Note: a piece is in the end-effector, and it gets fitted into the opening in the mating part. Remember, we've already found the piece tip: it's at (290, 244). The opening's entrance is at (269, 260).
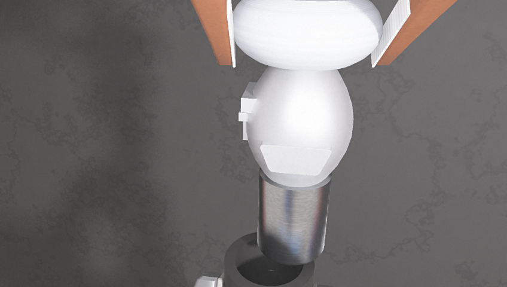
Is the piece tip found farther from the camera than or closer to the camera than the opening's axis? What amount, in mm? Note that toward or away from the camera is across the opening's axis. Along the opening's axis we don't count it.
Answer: 5.0 mm farther
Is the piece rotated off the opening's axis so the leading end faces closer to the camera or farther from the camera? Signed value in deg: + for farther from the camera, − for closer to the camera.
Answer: -3
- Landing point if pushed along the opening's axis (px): (289, 251)
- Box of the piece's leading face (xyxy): [258, 225, 321, 265]
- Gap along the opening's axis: 3.2 mm
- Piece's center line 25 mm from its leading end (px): (294, 178)
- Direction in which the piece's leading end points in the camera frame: [-0.02, 0.90, 0.43]
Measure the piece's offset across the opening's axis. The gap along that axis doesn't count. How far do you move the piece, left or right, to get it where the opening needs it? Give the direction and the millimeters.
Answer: 6.6 mm left
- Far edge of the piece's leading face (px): (290, 225)
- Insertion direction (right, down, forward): [-0.02, 0.88, 0.48]
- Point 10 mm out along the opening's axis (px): (270, 236)
